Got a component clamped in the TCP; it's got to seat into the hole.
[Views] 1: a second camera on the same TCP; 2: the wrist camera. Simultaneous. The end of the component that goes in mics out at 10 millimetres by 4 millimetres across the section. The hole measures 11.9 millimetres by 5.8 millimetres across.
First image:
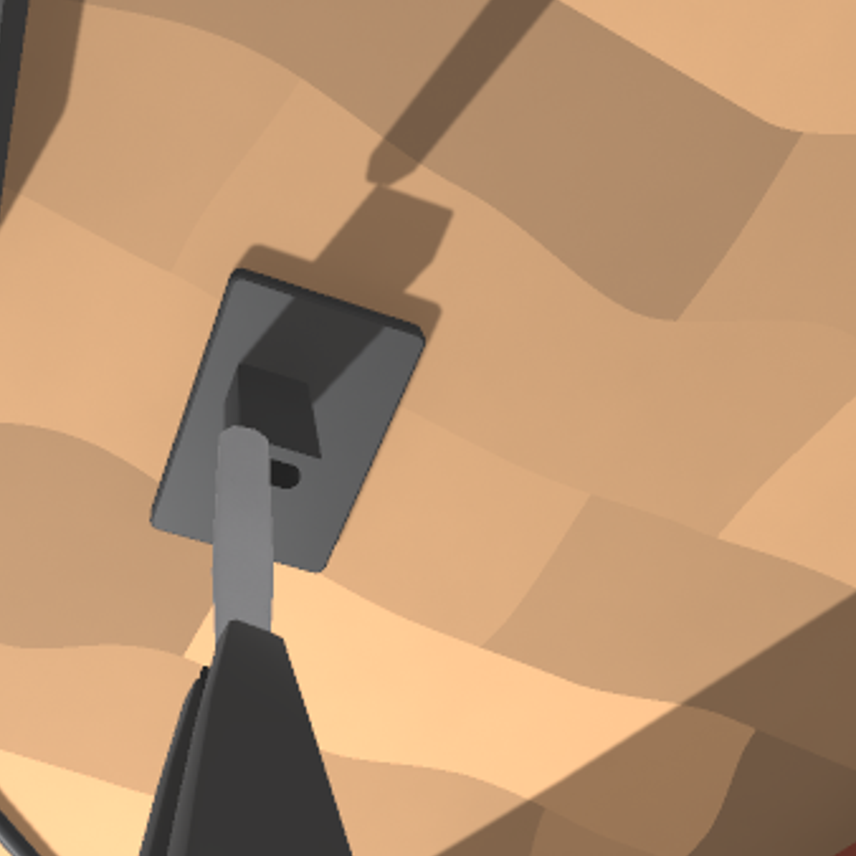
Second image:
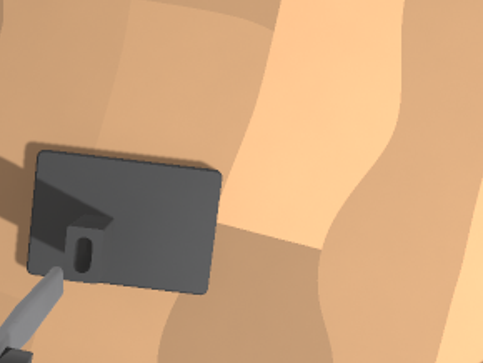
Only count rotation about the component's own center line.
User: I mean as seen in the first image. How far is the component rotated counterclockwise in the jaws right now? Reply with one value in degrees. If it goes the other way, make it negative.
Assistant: +14
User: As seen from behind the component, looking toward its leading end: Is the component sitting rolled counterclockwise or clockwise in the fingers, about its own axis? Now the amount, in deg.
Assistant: 14° counterclockwise
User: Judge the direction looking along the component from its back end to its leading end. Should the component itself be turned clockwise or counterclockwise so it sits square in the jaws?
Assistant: Clockwise
